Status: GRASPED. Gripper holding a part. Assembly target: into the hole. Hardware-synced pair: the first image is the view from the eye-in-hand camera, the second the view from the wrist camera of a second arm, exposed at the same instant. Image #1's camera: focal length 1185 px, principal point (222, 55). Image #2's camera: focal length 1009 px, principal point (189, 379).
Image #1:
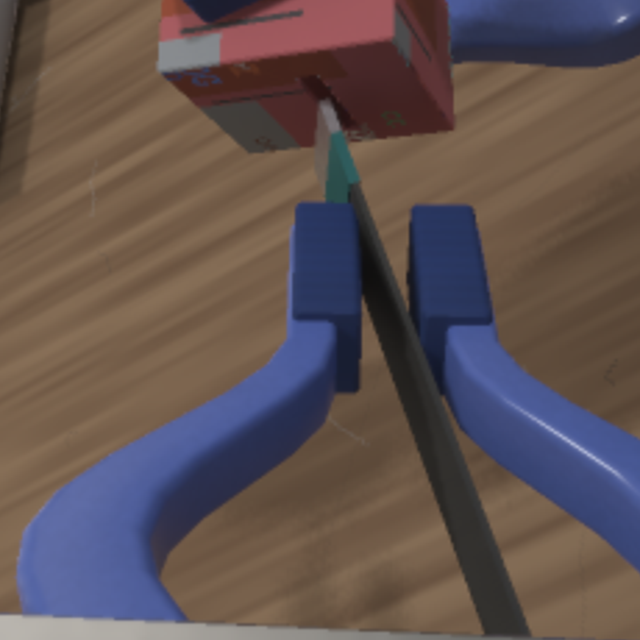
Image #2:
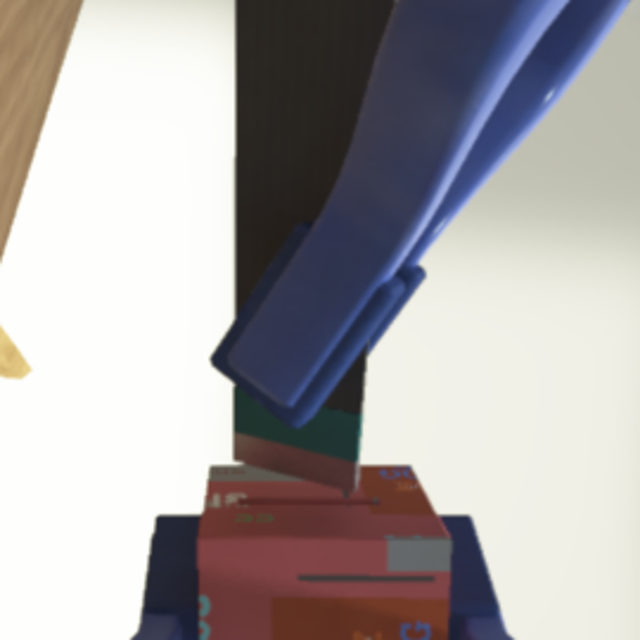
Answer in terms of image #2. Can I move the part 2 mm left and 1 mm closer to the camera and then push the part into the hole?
Not yet. That move goes the wrong way. Tilt the part's back end 19.6° farther from the camera, pivoting on its tip. Turn it 22.6° counterclockwise, as seen from its back end. Move the part 2 mm right and 1 mm closer to the camera. Then slide it straight in.
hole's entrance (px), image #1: (329, 104)
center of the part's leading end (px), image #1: (321, 134)
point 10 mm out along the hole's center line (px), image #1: (329, 192)
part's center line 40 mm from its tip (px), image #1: (457, 503)
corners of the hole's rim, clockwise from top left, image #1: (297, 78), (315, 76), (359, 128), (342, 130)
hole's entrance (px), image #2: (308, 501)
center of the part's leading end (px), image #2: (294, 473)
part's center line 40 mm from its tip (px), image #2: (308, 118)
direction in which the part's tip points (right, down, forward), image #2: [0.02, 0.85, 0.52]
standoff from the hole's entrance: 3 mm
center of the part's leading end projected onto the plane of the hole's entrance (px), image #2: (294, 497)
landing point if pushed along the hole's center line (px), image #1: (321, 111)

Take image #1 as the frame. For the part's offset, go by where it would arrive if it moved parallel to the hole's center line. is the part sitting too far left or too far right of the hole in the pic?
too far left
